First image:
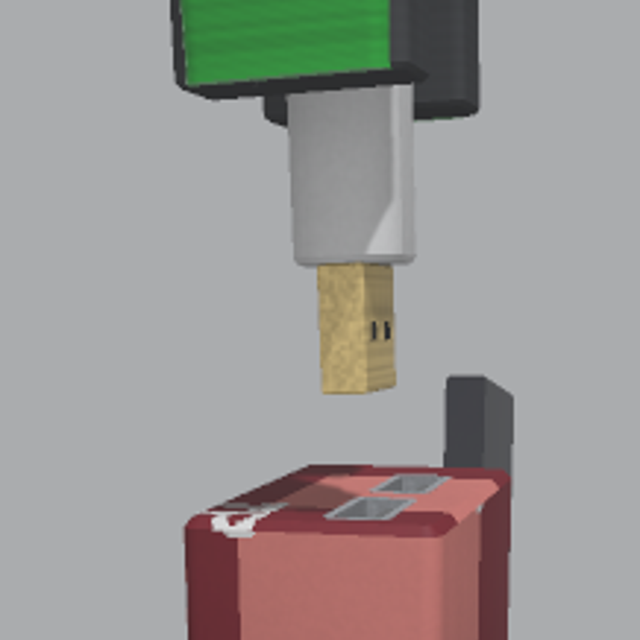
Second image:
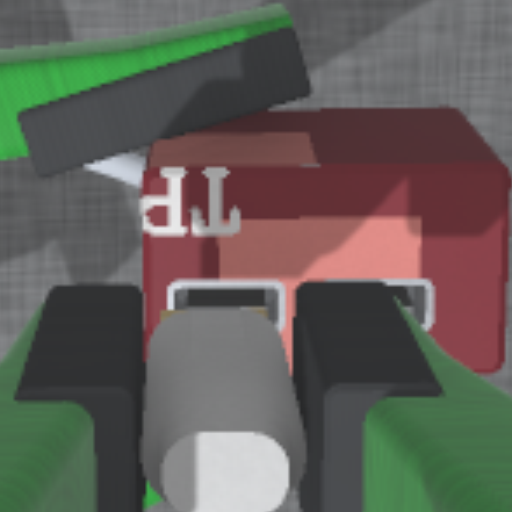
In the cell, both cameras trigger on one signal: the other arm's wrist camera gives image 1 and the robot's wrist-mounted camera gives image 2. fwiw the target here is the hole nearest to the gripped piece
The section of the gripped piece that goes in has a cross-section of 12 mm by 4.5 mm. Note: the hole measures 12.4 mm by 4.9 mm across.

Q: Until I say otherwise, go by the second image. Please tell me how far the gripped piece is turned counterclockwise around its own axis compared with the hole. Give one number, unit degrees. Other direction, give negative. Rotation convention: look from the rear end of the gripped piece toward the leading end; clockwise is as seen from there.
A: 0
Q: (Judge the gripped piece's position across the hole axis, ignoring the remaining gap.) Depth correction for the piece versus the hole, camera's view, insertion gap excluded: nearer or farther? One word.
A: farther
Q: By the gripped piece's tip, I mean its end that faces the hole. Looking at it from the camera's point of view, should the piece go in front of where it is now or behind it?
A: behind
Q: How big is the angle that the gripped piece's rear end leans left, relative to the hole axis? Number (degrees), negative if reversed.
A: -1
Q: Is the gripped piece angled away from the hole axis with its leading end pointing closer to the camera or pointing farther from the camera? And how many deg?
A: 2° farther
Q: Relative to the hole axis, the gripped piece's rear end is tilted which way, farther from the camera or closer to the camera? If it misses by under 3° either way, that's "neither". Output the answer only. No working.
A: neither
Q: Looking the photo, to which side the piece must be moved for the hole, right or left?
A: Right
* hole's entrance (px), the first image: (372, 508)
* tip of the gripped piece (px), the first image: (360, 391)
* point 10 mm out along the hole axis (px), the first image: (371, 408)
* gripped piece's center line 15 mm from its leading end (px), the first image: (355, 232)
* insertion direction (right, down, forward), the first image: [0.01, 0.96, 0.27]
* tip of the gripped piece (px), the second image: (213, 328)
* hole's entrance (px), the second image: (226, 307)
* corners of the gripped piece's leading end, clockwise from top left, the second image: (160, 309), (266, 308), (266, 346), (161, 348)
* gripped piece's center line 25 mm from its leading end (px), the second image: (218, 389)
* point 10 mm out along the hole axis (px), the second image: (226, 330)
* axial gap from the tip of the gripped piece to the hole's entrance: 12 mm
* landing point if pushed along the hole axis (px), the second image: (214, 301)
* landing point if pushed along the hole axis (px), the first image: (360, 510)
